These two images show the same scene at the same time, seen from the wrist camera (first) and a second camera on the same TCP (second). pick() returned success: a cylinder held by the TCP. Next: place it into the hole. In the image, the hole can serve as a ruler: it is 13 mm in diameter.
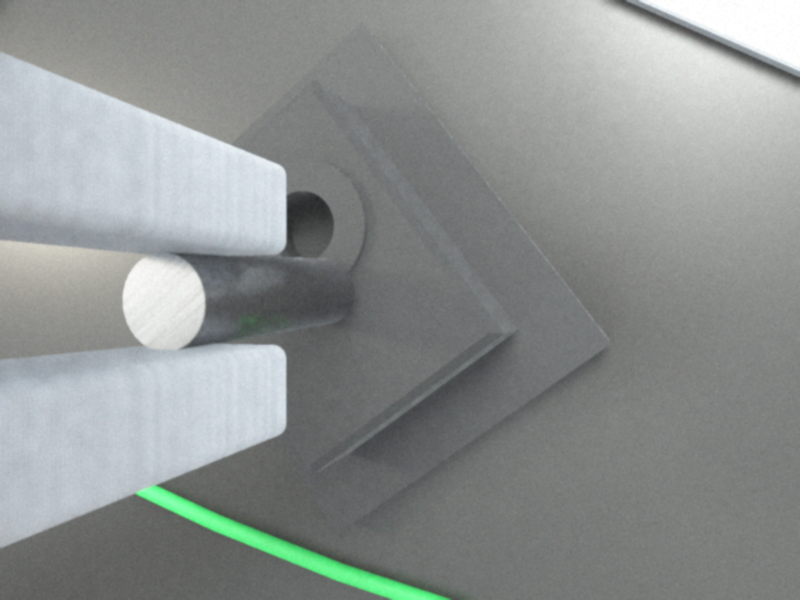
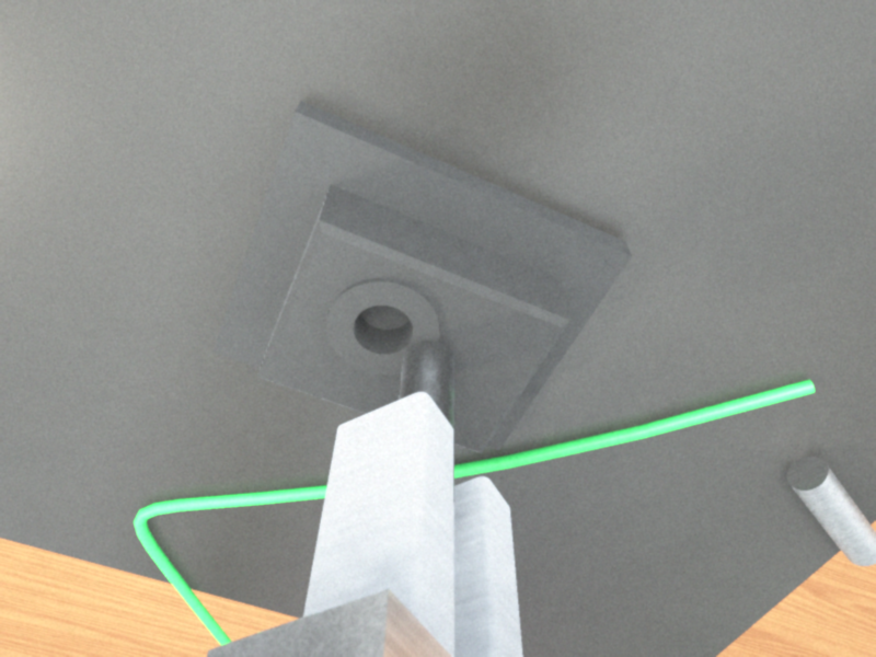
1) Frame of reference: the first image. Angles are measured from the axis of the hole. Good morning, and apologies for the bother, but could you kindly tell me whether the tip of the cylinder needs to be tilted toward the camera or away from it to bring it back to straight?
Away

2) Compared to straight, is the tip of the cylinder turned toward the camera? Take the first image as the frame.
Yes

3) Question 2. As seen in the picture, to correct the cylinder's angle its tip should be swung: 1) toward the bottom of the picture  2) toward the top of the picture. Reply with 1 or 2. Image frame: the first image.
1

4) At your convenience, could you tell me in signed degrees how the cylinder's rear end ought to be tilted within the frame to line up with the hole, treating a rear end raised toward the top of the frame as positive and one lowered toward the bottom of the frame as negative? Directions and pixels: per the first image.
+3°

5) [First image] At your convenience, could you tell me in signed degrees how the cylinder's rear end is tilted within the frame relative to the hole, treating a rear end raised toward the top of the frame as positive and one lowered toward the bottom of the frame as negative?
-3°

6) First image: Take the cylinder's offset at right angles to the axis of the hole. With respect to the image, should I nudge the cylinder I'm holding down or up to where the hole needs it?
up

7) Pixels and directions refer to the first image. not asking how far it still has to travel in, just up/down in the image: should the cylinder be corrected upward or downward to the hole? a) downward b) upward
b

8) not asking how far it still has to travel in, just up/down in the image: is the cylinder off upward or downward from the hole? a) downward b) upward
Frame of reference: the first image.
a

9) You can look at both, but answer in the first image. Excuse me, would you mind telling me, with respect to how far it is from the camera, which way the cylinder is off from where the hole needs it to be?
Too near the camera
